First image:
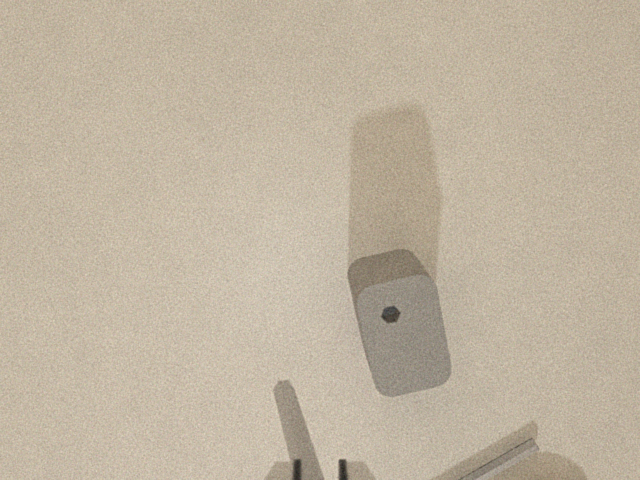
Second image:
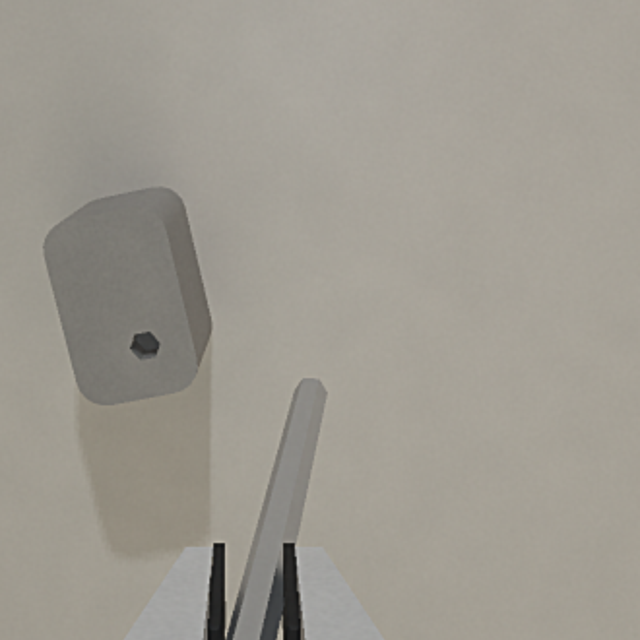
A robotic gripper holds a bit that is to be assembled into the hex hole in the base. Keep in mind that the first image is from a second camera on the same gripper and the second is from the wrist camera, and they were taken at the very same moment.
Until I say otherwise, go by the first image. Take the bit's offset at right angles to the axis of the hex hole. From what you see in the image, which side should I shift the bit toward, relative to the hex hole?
The right
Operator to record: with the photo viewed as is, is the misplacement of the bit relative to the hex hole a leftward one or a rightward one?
Leftward
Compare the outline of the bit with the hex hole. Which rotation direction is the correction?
Counterclockwise
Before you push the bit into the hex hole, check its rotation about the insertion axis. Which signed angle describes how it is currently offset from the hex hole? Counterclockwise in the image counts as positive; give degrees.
-13°
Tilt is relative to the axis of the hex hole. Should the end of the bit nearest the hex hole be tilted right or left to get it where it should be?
right
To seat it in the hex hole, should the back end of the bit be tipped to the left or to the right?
left
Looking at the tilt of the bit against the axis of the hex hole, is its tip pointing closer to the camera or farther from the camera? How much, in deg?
farther, 5°
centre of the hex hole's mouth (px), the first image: [390, 314]
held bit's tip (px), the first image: [283, 388]
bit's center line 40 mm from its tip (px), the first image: [308, 474]
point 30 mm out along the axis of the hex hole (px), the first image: [412, 362]
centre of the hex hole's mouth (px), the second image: [145, 345]
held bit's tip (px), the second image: [311, 390]
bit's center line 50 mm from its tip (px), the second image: [257, 612]
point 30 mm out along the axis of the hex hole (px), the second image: [111, 403]
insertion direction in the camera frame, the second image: [0.06, -0.16, 0.99]
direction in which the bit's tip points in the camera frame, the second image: [0.16, -0.27, 0.95]
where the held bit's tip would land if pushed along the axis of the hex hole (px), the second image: [312, 327]
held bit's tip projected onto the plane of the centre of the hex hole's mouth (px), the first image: [282, 330]
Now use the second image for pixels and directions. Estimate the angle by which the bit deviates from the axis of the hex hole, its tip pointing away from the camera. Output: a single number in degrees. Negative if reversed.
-8
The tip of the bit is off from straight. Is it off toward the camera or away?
toward
